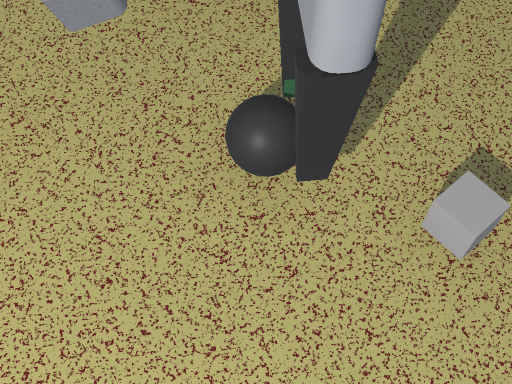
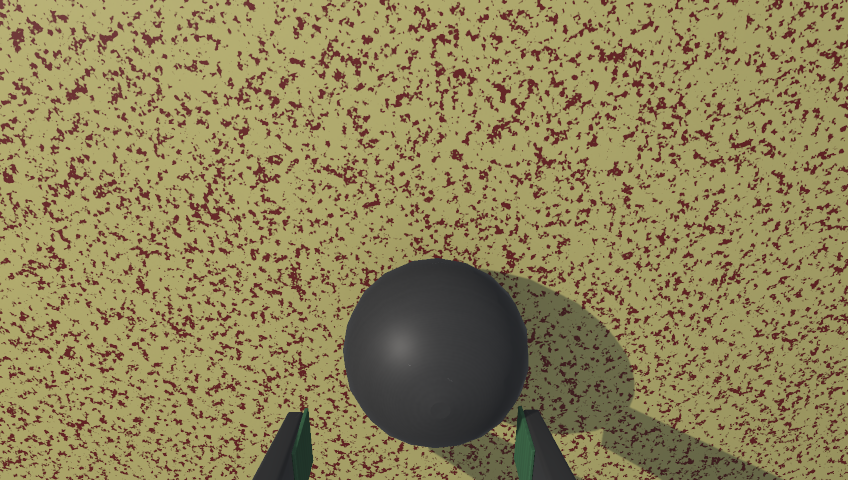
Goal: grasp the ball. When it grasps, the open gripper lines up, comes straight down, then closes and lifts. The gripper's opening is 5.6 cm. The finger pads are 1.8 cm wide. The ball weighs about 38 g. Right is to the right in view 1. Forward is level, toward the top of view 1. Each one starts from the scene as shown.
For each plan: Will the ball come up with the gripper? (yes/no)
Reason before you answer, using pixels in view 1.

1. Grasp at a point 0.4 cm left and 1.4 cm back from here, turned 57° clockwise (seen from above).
Open fingertips: [261, 179] and [334, 130]
Their height above the table: 3.2 cm
Way in: clear.
The fingers overlap it by 1.1 cm from their tips.
They only catch its edge, so the first finger pushes it aside.
Answer: no

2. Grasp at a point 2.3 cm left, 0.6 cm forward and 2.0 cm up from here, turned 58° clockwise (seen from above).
Open fingertips: [227, 130] and [303, 82]
Their height above the table: 5.2 cm
Way in: clear.
Between the pads: nothing. They close 0.2 cm short of it.
Answer: no

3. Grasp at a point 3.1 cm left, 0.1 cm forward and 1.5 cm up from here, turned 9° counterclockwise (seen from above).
Open fingertips: [239, 80] and [264, 156]
Their height above the table: 4.7 cm
Way in: clear.
The fingers overlap it by 0.3 cm from their tips.
They meet a corner or a slope.
That's too steep for friction to hold.
Answer: no

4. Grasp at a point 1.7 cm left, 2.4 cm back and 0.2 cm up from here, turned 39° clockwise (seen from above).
Open fingertips: [250, 202] and [302, 133]
Their height above the table: 3.3 cm
Way in: a finger hits the ball at [291, 116].
Answer: no

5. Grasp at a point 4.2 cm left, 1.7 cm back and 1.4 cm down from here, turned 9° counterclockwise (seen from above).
Open fingertips: [222, 132] and [245, 209]
Their height above the table: 1.8 cm
Way in: a finger hits the ball at [235, 110].
Answer: no
